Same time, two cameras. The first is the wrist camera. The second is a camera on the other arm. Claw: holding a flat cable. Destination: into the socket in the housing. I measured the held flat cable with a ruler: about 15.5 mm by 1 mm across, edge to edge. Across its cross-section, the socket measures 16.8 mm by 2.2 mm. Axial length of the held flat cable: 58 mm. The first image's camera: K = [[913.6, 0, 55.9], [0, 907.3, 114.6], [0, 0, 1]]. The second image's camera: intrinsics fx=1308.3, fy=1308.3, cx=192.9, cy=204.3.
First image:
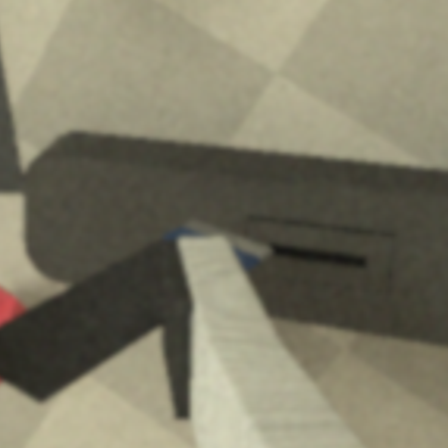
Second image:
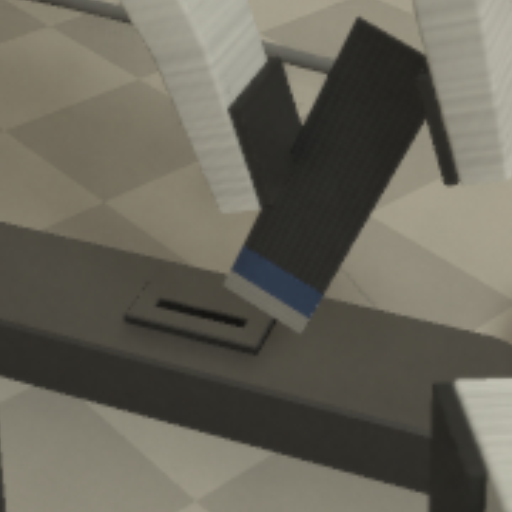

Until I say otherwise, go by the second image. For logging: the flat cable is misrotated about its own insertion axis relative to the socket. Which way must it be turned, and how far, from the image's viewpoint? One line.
counterclockwise 4 degrees
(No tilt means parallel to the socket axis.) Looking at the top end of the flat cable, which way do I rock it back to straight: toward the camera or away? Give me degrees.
Away from the camera, 10°
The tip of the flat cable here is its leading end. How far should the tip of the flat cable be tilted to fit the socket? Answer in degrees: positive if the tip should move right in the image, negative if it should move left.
+19°
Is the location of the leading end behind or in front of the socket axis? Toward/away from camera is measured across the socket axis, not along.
in front
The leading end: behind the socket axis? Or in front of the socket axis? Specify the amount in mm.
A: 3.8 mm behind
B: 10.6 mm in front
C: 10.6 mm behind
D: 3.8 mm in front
B
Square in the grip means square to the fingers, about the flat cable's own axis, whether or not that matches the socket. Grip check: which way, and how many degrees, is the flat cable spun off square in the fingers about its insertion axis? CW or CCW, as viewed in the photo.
CW 7°
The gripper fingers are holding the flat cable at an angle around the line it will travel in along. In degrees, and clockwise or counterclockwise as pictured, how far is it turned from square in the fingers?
7 degrees, clockwise
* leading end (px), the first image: (232, 236)
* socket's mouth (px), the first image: (316, 256)
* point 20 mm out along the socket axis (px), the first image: (305, 310)
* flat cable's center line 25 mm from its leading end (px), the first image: (147, 286)
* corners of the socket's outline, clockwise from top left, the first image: (269, 244), (366, 257), (365, 269), (268, 255)
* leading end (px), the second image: (262, 308)
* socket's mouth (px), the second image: (200, 312)
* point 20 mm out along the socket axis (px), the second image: (199, 220)
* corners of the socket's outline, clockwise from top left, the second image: (160, 298), (246, 319), (242, 326), (155, 305)
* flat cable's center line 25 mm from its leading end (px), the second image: (317, 206)
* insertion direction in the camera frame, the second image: [0.01, 0.83, 0.55]
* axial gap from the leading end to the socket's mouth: 9.4 mm
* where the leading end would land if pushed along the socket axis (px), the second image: (261, 350)
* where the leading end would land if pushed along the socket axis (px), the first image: (240, 215)
